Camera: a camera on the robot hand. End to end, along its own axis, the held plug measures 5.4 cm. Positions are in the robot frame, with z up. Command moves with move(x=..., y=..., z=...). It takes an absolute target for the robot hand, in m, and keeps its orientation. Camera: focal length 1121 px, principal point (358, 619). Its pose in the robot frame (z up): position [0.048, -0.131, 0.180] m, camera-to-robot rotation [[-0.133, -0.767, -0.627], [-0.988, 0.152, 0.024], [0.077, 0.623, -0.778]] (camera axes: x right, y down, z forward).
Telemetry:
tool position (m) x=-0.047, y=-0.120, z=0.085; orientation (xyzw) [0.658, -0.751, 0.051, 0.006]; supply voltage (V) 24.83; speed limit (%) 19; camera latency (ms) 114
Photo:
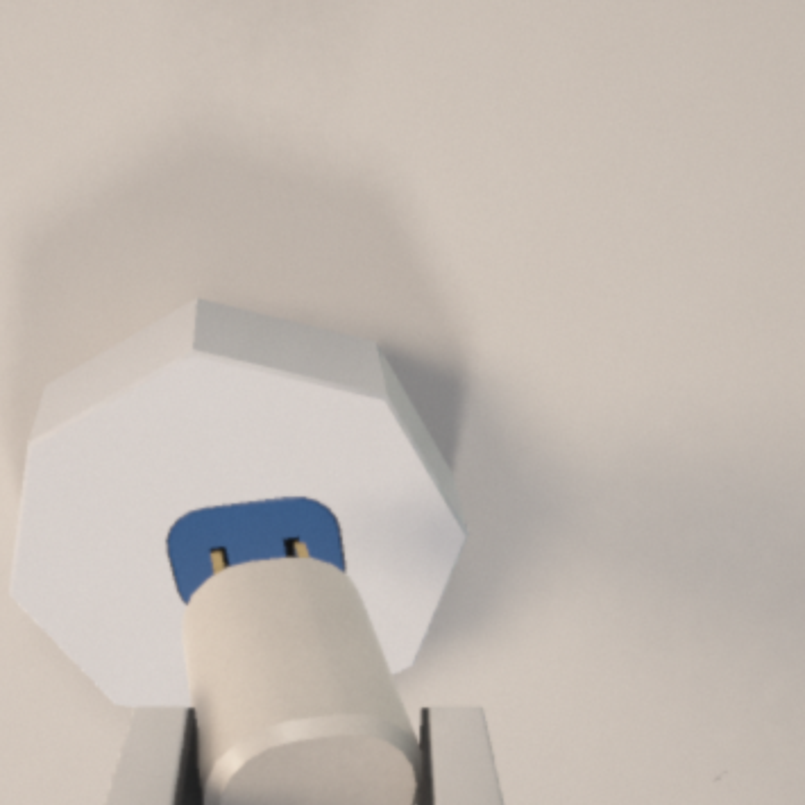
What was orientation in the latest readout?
[0.658, -0.751, 0.051, 0.006]
